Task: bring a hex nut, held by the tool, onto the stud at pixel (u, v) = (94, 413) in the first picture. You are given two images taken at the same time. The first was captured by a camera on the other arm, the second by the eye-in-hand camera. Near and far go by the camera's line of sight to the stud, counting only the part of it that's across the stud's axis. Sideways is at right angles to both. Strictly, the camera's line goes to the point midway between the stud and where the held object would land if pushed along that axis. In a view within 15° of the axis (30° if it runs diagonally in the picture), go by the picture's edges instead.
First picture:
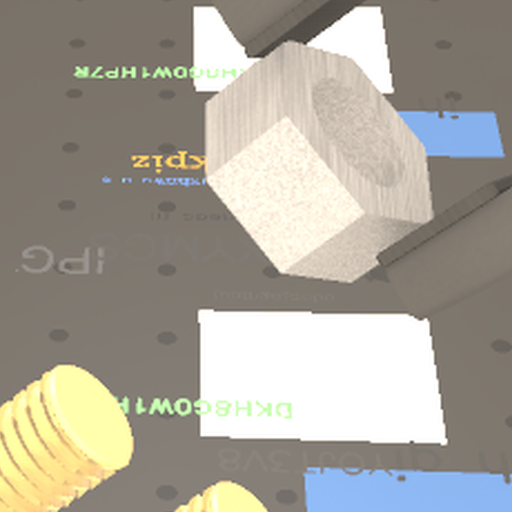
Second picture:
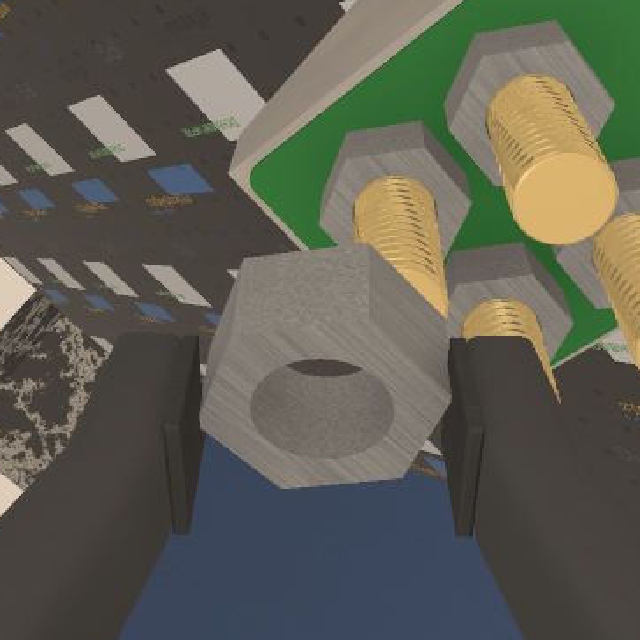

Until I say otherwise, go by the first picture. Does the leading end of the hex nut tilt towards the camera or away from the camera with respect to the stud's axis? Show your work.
If it were straight, the hex nut would be seen about 71° from end-on
It's seen about 63° from end-on
Its rear end leans 71 - 63 = 8° towards the camera, so its leading end points away from the camera
=> Away

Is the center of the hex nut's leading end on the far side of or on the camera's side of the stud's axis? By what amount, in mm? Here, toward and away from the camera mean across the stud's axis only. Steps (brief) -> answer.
The first picture: leading end at (277, 193), stud at (94, 413)
The second picture: leading end at (325, 330), stud at (399, 310)
Let g be the gap along the axis, d the offset away from the first picture's camera, and s the offset downward in the first picture
s ≈ -11.1 mm
In the first picture it looks 44.0 mm out along the axis: 0.89 g + 0.46 d + 0.01 s = 44.0
In the second picture it looks 2.5 mm out along the axis: 0.55 g - 0.84 d - 0.02 s = 2.5
Solving: g = 38.1 mm, d = 22.2 mm
=> Far side, 22.2 mm

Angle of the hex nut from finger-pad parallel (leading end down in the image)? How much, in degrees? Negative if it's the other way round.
2
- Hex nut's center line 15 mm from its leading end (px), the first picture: (348, 139)
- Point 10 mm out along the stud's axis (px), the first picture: (140, 380)
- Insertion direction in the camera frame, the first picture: [-0.66, 0.51, 0.55]
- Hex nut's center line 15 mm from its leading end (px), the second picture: (322, 401)
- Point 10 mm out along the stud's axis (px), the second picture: (400, 339)
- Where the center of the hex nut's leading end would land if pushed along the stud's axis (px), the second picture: (333, 216)
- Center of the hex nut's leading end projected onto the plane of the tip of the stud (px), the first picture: (102, 324)
